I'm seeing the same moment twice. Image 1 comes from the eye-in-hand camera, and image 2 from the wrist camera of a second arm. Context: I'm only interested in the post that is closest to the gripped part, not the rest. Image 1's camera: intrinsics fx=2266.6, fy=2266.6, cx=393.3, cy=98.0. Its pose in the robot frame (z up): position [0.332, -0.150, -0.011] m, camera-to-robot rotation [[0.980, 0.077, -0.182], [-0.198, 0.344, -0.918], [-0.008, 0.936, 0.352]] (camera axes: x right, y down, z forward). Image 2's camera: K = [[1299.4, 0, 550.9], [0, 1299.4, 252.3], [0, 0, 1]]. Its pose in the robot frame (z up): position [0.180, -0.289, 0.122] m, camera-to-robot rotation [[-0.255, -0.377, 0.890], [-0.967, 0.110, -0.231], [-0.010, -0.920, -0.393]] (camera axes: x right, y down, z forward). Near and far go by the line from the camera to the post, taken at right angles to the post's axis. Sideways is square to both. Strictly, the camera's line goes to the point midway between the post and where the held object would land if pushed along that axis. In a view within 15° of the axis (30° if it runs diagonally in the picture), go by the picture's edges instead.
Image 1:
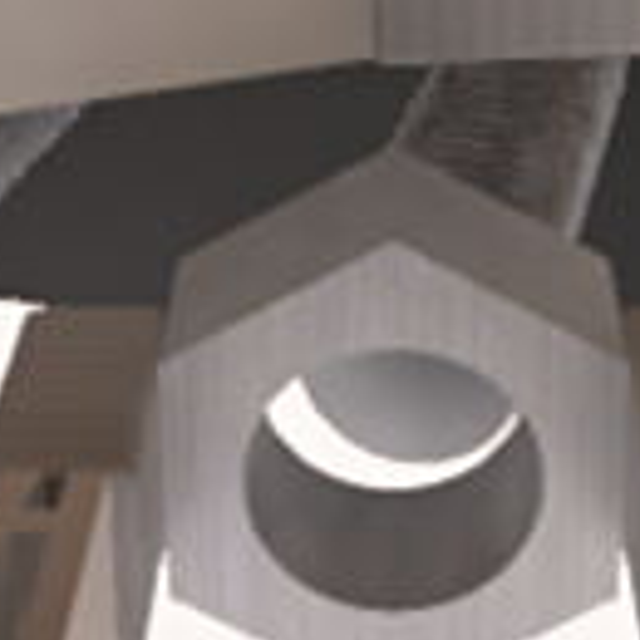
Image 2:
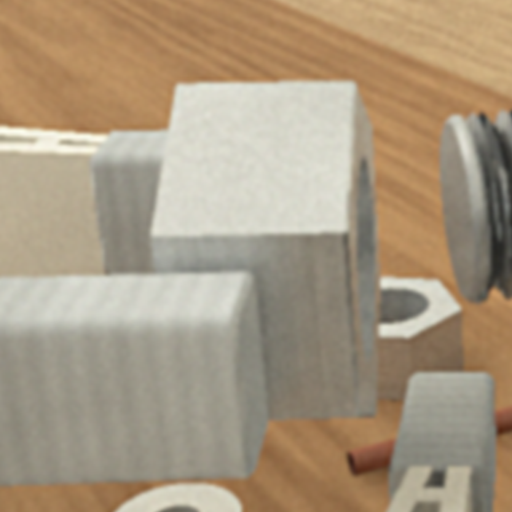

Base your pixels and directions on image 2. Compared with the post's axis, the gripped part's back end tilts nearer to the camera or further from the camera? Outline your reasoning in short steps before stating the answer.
If it were straight, the gripped part would be seen about 85° from end-on
It's seen about 95° from end-on
Its back end leans 95 - 85 = 10° further from the camera, so its leading end points nearer to the camera
So: Further
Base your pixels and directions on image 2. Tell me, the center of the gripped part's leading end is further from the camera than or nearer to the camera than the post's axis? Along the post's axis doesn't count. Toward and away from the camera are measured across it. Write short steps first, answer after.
Image 2: leading end at (366, 258), post at (456, 210)
Image 1: leading end at (393, 368), post at (408, 364)
Let g be the gap along the axis, d the offset away from image 2's camera, and s the offset downward in image 2
s ≈ 3.9 mm
In image 2 it looks 9.5 mm out along the axis: 0.99 g + 0.16 d = 9.5
In image 1 it looks -0.9 mm across the axis (right is positive): 0.74 d - 0.67 s = -0.9
Solving: g = 9.2 mm, d = 2.3 mm
So: Further
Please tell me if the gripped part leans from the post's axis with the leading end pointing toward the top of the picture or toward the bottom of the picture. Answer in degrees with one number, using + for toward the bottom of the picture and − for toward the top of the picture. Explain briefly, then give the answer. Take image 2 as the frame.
Leading end at (366, 258)
10 mm back along its center line: (267, 260)
If it were straight, that would be at (266, 269)
The difference has a component of 8.4 px toward the top of the picture
At about 9.94 px/mm, that's 8.4 / 9.94 = 0.8 mm
Its back end leans asin(0.8 / 10) = 5° that way, so its leading end points toward the bottom of the picture
So: 5
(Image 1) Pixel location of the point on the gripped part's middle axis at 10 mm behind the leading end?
(393, 433)
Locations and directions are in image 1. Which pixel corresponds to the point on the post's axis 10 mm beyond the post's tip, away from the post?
(383, 422)
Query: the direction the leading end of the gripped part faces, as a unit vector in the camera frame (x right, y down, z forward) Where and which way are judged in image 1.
[0.00, -0.36, 0.93]
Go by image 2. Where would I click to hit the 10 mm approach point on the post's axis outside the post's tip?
(357, 220)
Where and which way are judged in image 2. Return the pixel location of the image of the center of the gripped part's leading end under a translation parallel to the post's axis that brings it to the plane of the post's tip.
(456, 248)
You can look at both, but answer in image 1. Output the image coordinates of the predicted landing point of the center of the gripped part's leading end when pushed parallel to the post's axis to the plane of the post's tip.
(416, 315)
